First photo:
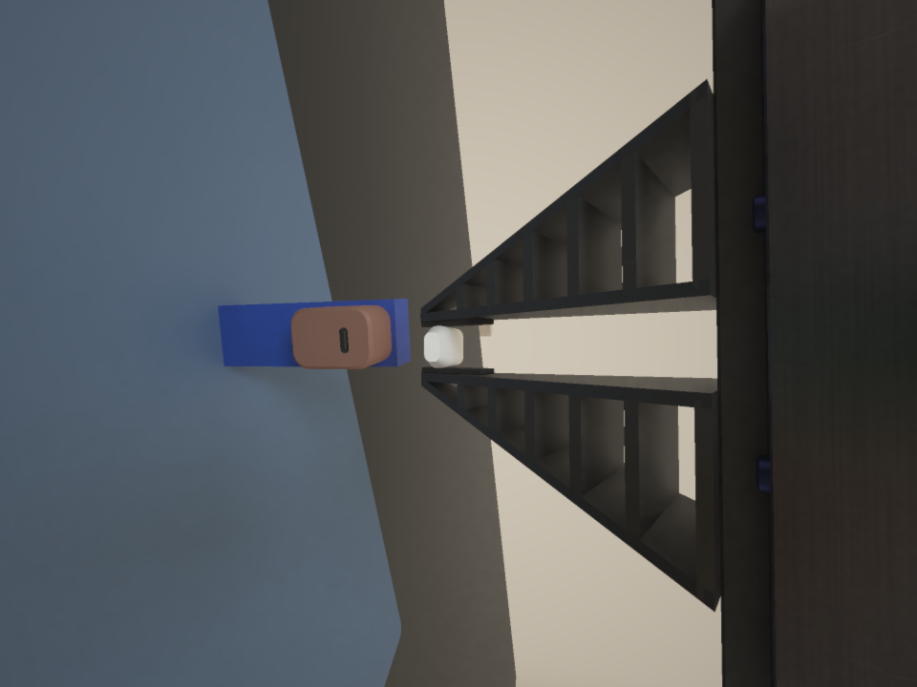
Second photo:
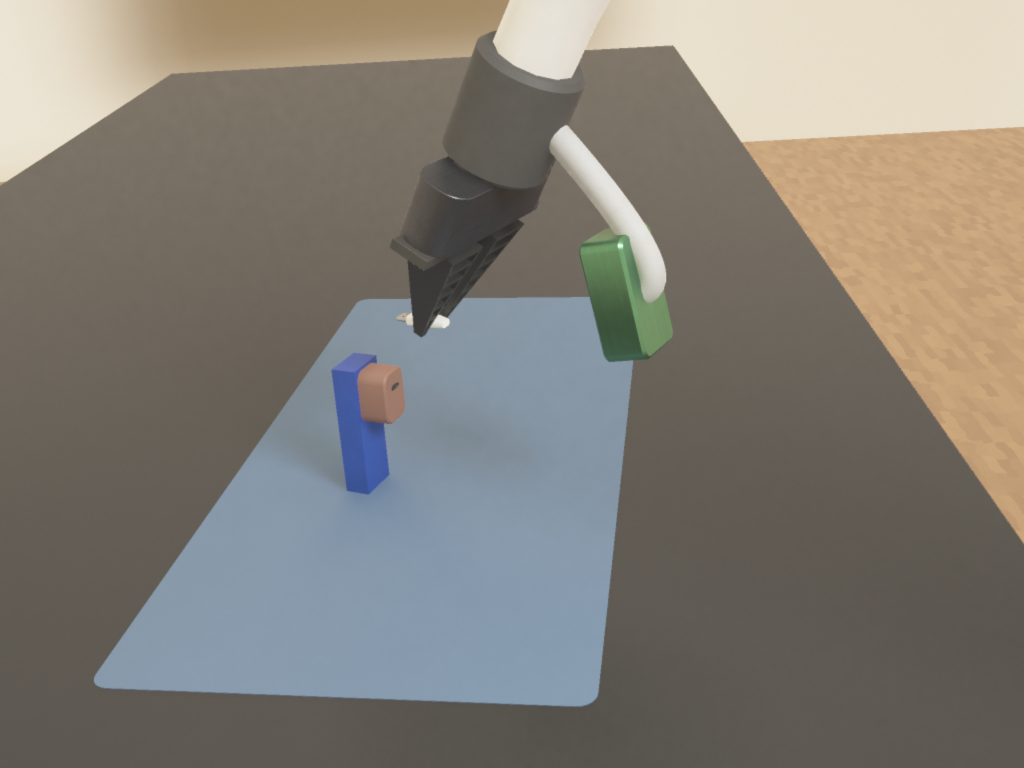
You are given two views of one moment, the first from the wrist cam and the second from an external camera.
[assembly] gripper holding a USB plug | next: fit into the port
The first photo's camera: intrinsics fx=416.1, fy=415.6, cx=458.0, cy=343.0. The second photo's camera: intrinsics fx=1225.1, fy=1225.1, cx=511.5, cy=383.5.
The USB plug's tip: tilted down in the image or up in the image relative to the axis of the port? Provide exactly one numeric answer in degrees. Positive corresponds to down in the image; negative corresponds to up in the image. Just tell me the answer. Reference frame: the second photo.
-3
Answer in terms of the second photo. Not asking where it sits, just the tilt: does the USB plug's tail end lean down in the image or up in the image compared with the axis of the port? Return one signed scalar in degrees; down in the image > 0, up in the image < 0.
3
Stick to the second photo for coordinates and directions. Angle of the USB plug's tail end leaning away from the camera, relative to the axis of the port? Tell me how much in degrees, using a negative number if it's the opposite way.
-7
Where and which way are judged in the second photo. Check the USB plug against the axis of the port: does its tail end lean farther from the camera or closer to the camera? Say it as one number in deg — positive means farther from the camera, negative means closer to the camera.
-7
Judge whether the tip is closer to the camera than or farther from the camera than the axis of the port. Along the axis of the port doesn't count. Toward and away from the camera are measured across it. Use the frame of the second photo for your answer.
Closer
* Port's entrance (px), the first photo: (343, 340)
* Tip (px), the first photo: (459, 346)
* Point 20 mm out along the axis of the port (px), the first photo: (310, 348)
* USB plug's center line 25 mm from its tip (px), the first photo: (436, 346)
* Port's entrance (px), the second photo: (395, 386)
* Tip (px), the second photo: (400, 316)
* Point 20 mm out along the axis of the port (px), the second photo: (427, 390)
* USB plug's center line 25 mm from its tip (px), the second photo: (439, 322)
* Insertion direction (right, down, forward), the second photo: [-0.92, -0.11, 0.38]
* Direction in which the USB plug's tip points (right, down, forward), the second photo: [-0.86, -0.15, 0.48]
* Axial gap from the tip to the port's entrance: 6.9 mm
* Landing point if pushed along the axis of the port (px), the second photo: (389, 315)
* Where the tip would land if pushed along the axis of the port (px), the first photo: (464, 343)
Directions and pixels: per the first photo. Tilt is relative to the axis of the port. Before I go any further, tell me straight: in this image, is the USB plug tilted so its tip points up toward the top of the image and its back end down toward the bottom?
No
